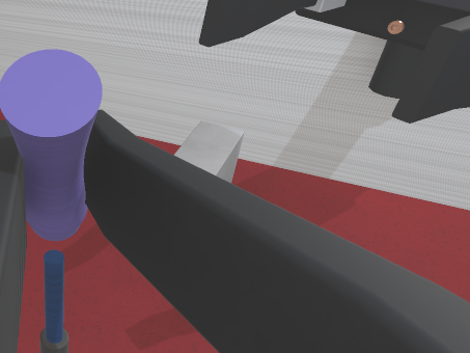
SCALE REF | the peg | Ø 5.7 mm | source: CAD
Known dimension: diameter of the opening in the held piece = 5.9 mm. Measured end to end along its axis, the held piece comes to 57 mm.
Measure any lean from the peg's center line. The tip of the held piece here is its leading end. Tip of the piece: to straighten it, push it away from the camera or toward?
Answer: Toward

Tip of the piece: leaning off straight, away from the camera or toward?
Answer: Away

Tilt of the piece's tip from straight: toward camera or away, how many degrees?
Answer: Away, 31°

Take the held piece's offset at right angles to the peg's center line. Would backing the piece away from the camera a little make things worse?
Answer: No

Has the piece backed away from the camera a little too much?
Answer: No

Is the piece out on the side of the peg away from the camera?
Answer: No
